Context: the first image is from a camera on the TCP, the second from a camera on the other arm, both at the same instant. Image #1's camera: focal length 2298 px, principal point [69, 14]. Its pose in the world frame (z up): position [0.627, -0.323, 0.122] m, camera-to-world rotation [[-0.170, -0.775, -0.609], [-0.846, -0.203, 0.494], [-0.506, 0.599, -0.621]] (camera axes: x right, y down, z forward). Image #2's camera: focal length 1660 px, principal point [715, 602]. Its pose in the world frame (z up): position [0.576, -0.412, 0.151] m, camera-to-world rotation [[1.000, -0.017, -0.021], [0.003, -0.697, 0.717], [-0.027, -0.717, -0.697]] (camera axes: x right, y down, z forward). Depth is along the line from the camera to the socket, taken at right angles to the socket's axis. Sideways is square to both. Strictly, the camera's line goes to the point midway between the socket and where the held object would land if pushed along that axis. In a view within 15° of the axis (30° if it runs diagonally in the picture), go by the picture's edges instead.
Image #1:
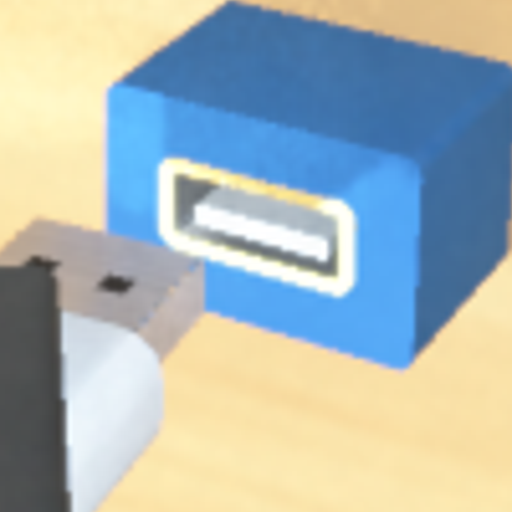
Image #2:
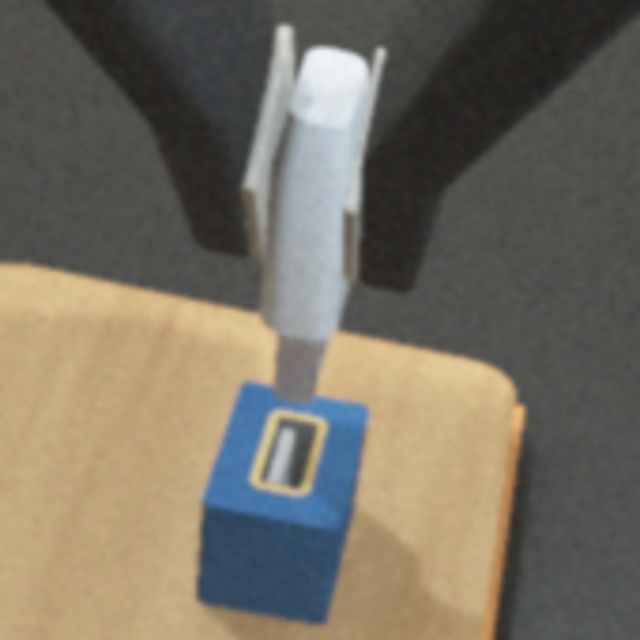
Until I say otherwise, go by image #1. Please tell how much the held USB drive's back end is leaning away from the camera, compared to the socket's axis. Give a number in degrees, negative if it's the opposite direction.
-3
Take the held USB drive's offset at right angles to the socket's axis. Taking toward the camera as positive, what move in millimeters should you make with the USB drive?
3.7 mm
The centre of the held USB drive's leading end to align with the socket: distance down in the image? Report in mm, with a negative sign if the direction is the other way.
3.8
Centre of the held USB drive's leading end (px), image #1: [119, 264]
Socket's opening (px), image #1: [255, 225]
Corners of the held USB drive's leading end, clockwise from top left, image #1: [35, 213], [205, 253], [205, 315], [37, 273]
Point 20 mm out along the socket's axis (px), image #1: [93, 369]
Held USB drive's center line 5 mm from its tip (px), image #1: [83, 301]
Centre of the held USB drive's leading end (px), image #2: [301, 368]
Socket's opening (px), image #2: [289, 452]
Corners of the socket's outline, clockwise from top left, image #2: [278, 415], [320, 423], [301, 491], [257, 482]
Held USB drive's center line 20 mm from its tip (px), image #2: [314, 230]
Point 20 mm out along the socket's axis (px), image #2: [305, 313]
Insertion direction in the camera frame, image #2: [-0.26, 0.69, 0.67]
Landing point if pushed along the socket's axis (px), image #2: [295, 423]
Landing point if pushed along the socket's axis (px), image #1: [184, 209]
